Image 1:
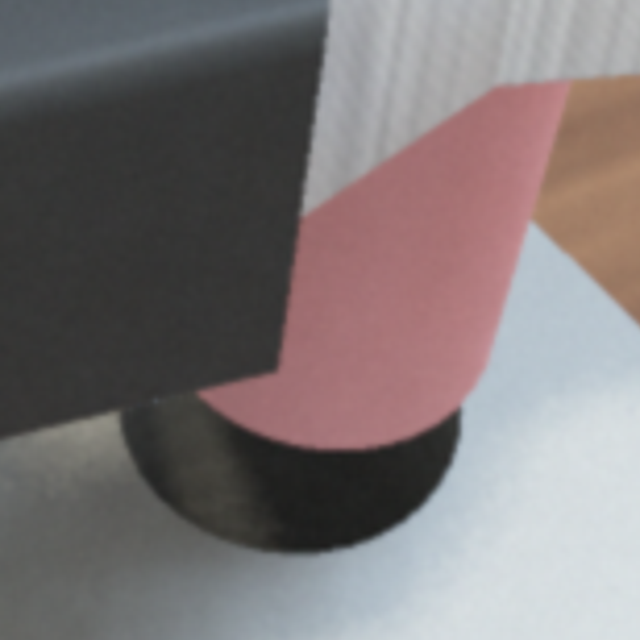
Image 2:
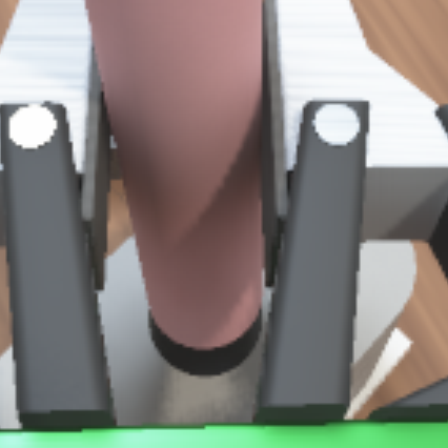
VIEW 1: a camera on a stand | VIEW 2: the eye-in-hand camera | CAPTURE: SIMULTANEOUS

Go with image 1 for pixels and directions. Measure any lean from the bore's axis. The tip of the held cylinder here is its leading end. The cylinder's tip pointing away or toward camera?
toward

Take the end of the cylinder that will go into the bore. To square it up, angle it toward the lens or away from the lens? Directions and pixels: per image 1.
Away from the lens

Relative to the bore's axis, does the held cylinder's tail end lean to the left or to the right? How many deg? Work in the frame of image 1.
right, 3°
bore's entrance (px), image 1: [290, 405]
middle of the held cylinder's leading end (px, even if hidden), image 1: [318, 329]
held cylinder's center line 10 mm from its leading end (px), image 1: [346, 210]
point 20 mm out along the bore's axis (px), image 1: [323, 187]
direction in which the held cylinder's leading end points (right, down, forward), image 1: [-0.11, 0.52, 0.85]
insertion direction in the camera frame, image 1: [-0.05, 0.47, 0.88]
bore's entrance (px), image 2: [205, 316]
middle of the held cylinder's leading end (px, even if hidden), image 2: [205, 294]
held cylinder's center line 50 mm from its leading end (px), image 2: [188, 126]
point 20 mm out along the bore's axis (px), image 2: [207, 270]
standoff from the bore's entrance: 7.4 mm
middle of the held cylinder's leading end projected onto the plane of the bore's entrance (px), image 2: [205, 310]
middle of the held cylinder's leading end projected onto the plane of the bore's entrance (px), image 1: [306, 406]
